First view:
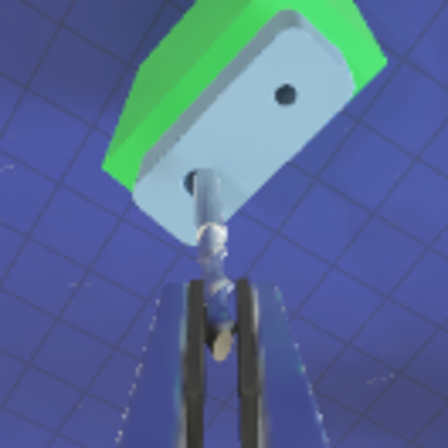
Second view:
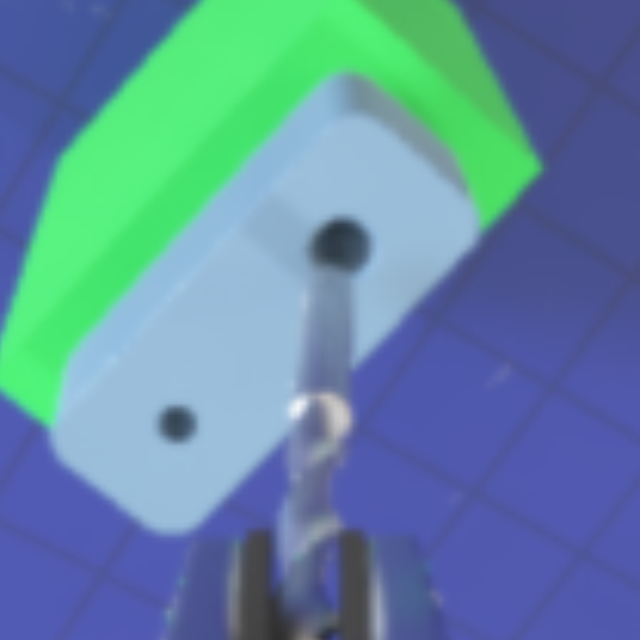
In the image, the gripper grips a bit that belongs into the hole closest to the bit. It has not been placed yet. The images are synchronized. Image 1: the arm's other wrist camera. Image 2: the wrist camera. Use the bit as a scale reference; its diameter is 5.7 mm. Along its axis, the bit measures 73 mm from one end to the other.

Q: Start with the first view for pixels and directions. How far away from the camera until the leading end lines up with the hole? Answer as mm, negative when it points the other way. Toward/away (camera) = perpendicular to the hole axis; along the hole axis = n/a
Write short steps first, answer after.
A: The first view: leading end at (205, 179), hole at (198, 184)
The second view: leading end at (329, 287), hole at (343, 250)
Let g be the gap along the axis, d the offset away from the first view's camera, and s the offset to the right in the first view
s ≈ 1.4 mm
In the first view it looks -1.3 mm out along the axis: 0.38 g + 0.92 d - 0.01 s = -1.3
In the second view it looks 3.8 mm out along the axis: 0.34 g - 0.91 d - 0.24 s = 3.8
Solving: g = 4.0 mm, d = -3.1 mm
So: 3.1
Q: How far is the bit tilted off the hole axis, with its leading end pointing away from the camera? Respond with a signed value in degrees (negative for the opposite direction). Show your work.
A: Leading end at (205, 179)
50 mm back along its center line: (215, 277)
If it were straight, that would be at (195, 286)
The difference has a component of 10.2 px towards the camera
At about 4.99 px/mm, that's 10.2 / 4.99 = 2.0 mm
Its back end leans asin(2.0 / 50) = 2° that way, so its leading end points away from the camera
So: 2
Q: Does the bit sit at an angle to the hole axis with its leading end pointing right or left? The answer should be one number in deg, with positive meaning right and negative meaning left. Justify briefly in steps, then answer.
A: Leading end at (205, 179)
50 mm back along its center line: (215, 277)
If it were straight, that would be at (195, 286)
The difference has a component of 19.0 px right
At about 5.73 px/mm, that's 19.0 / 5.73 = 3.3 mm
Its back end leans asin(3.3 / 50) = 4° that way, so its leading end points left
So: -4
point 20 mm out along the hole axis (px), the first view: (194, 220)
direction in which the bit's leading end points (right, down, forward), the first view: [-0.06, -0.44, 0.90]
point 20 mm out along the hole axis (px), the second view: (353, 316)
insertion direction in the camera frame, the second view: [-0.04, -0.47, 0.88]
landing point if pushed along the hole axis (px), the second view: (327, 274)
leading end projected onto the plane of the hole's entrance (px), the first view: (206, 173)
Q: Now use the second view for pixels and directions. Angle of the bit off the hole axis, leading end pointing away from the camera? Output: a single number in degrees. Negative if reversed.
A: -1
